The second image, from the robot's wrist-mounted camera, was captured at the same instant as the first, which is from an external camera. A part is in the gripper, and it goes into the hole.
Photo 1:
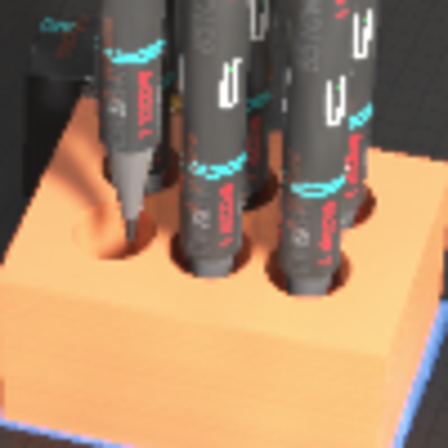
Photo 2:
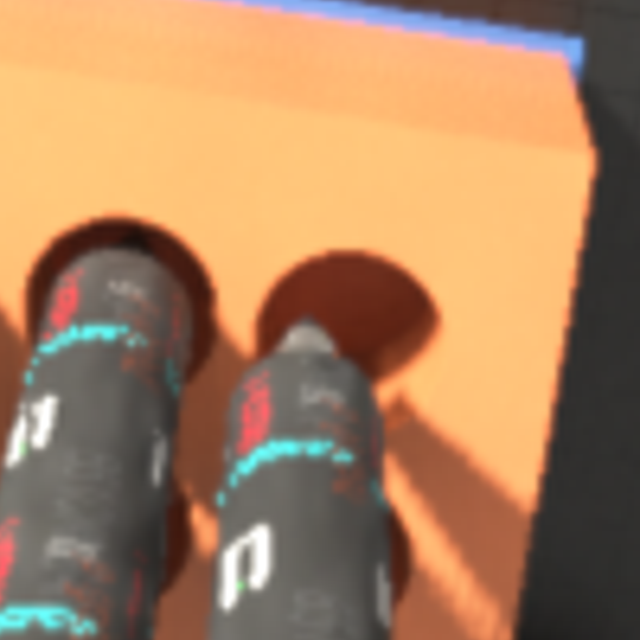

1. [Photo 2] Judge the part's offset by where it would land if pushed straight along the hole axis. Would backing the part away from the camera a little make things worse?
No
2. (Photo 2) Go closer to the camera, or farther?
Farther.
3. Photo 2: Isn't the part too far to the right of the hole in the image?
No
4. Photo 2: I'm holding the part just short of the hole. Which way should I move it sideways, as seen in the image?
Right.
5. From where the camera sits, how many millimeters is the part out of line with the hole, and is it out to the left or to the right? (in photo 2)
3.8 mm, to the left
